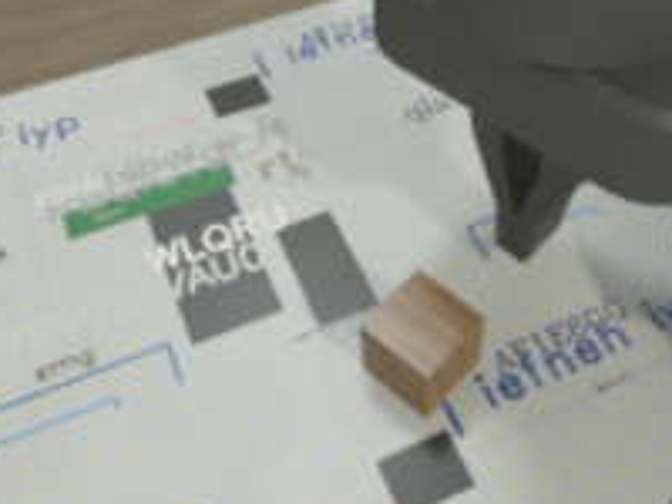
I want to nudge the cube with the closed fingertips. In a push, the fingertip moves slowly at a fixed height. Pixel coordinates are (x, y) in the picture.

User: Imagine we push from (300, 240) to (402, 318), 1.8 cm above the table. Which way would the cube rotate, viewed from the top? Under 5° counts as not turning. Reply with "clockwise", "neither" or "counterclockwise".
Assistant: neither
